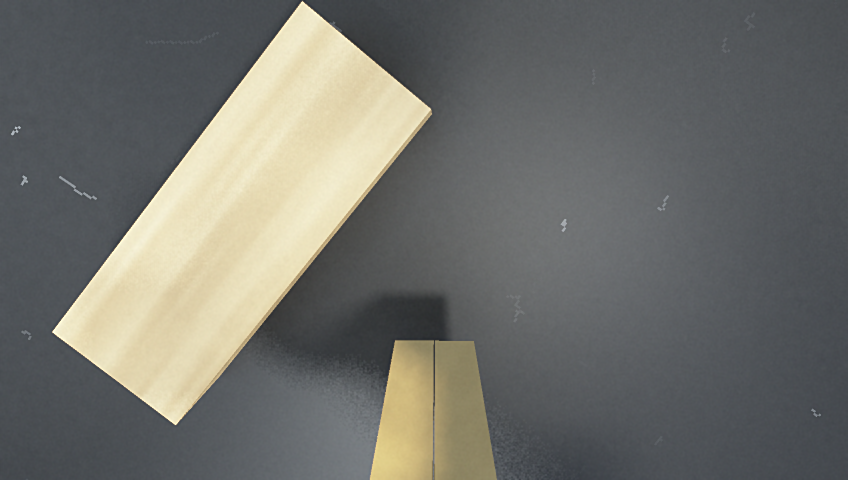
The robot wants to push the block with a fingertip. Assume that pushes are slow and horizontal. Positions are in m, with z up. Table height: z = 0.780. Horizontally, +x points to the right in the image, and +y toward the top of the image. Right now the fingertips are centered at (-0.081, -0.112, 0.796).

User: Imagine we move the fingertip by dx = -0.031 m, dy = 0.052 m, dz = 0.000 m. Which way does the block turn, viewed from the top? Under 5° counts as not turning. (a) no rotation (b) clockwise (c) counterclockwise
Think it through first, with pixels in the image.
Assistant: The push goes from (434, 366) to (226, 24).
In the image, it goes mostly up.
The center of mass is at (254, 215). Projected to the push's height, it's at (244, 220).
The push's line passes right of the center of mass.
Pushing up, right of the center of mass, turns it counterclockwise.
Answer: c

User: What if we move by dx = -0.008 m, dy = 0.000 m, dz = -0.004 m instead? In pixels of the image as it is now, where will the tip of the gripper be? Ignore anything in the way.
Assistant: (388, 357)

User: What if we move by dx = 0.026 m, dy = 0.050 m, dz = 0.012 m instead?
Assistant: (635, 26)

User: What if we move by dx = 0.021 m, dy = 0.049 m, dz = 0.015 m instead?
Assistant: (601, 34)

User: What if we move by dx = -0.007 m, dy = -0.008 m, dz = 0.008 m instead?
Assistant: (385, 438)
